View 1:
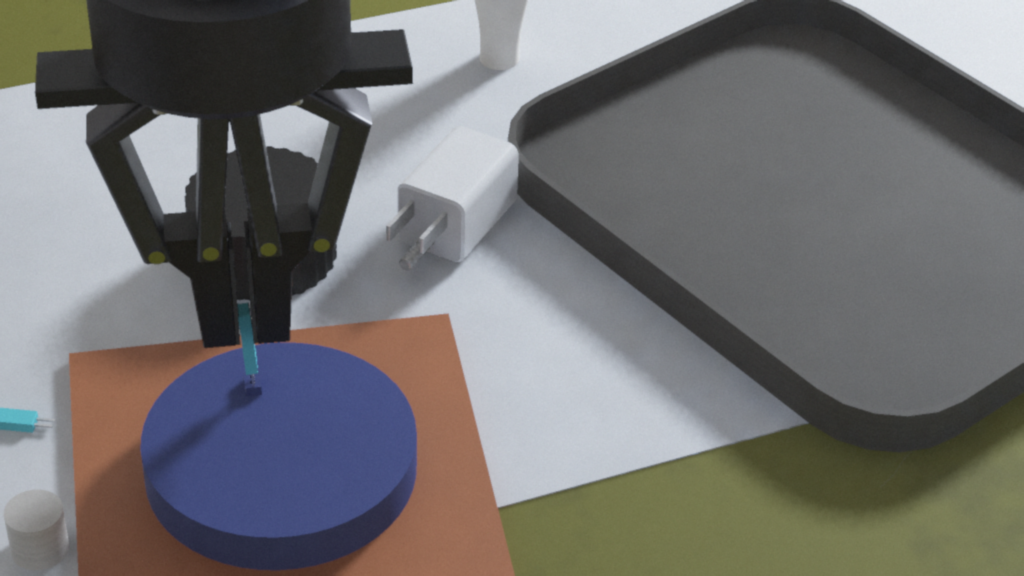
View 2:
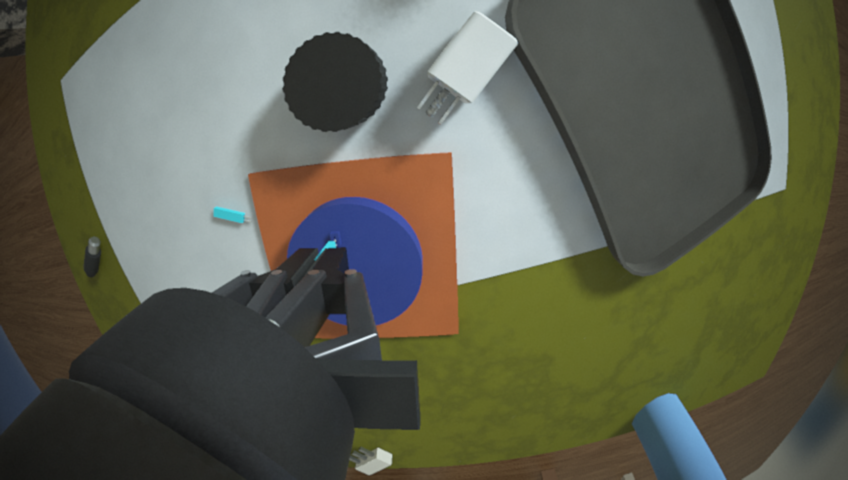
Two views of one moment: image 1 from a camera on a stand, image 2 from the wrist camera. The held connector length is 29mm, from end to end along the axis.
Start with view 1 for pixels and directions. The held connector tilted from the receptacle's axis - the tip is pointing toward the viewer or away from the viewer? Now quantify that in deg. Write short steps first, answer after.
If it were straight, the held connector would be seen about 47° from end-on
It's seen about 48° from end-on
Its back end leans 48 - 47 = 1° away from the viewer, so its tip points toward the viewer
Answer: Toward, 1°

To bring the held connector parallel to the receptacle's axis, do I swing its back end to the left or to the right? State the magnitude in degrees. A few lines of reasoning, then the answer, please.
Tip at (253, 382)
20 mm back along its center line: (246, 332)
If it were straight, that would be at (249, 333)
The difference has a component of 3.2 px to the left
At about 3.4 px/mm, that's 3.2 / 3.4 = 0.9 mm
Its back end leans asin(0.9 / 20) = 3° that way, so its tip points to the right
Answer: Right, 3°

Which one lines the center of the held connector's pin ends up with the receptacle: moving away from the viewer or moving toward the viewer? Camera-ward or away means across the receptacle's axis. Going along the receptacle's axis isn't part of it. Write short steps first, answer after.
View 1: tip at (253, 382), receptacle at (252, 379)
View 2: tip at (335, 242), receptacle at (334, 239)
Let g be the gap along the axis, d the offset away from view 1's camera, and s the offset to the right in view 1
s ≈ 0.3 mm
In view 1 it looks -0.9 mm out along the axis: 0.73 g + 0.69 d = -0.9
In view 2 it looks 1.0 mm out along the axis: 0.46 g - 0.71 d - 0.53 s = 1.0
Solving: g = 0.2 mm, d = -1.5 mm
Answer: Away

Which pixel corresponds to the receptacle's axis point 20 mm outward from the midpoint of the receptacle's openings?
(248, 330)

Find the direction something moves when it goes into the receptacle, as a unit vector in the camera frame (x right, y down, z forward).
[-0.03, 0.76, 0.65]

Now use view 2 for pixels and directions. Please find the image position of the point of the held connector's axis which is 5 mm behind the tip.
(333, 246)

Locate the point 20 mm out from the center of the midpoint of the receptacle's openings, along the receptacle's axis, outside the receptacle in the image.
(325, 255)

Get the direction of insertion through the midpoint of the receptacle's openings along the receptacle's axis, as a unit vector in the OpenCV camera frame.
[0.01, -0.39, 0.92]

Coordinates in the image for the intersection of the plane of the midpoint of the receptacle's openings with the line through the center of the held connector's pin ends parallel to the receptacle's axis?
(335, 242)

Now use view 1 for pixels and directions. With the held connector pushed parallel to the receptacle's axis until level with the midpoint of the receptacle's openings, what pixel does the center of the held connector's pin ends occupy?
(253, 382)
